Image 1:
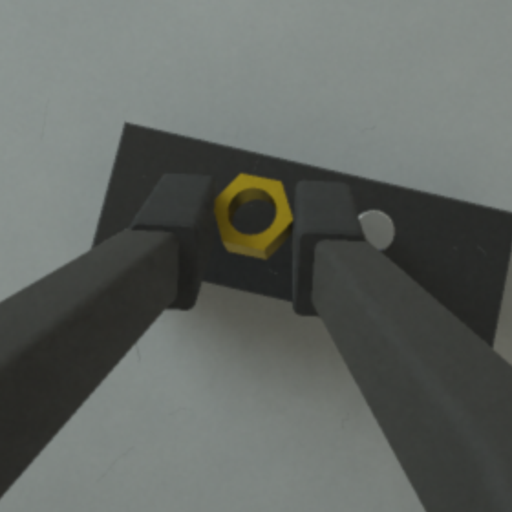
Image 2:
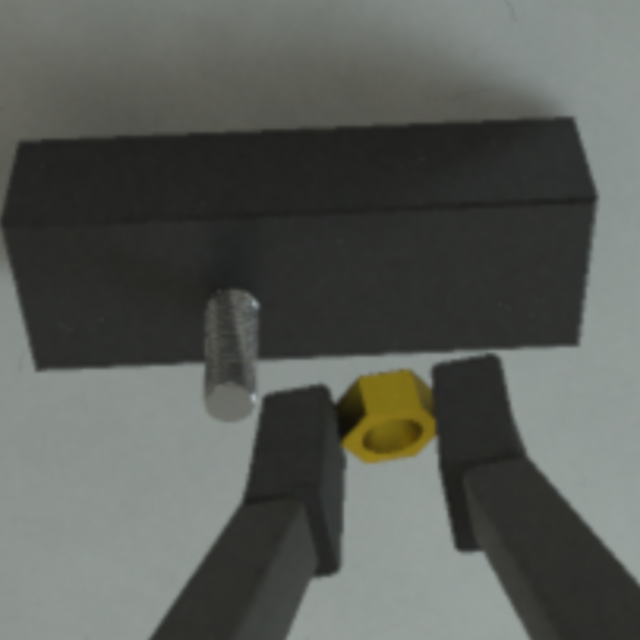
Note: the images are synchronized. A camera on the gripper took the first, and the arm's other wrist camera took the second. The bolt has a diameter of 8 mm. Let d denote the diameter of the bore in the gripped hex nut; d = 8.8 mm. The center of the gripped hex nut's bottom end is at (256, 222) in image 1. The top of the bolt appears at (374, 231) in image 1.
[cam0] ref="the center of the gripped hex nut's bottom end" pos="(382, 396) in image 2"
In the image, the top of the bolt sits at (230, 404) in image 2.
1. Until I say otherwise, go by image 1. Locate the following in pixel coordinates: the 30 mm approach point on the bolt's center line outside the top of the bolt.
(398, 225)

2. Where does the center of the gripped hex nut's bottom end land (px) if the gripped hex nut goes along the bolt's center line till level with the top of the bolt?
(256, 222)

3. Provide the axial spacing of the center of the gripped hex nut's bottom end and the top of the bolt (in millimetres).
3.5

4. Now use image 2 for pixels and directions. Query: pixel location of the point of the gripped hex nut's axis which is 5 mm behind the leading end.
(389, 425)

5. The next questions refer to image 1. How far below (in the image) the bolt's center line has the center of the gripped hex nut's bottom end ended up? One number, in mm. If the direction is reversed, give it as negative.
-1.5

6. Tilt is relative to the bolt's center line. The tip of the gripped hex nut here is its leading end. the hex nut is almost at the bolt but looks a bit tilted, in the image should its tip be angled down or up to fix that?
its tip should be angled up.

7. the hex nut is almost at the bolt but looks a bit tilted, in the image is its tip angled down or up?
its tip is angled down.

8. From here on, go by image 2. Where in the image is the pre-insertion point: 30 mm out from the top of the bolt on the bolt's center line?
(226, 565)

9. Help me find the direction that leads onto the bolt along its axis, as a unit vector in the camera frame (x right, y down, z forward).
[-0.05, -0.69, 0.72]

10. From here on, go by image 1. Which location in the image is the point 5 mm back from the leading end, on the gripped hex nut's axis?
(253, 214)

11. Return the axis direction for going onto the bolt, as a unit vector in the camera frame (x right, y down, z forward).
[-0.04, 0.14, 0.99]

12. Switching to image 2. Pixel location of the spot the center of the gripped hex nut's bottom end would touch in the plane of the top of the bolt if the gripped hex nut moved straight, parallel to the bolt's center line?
(381, 380)

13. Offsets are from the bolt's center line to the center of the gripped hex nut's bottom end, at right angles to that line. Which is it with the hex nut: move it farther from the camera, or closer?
Move it farther from the camera, 3.9 mm.

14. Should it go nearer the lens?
No
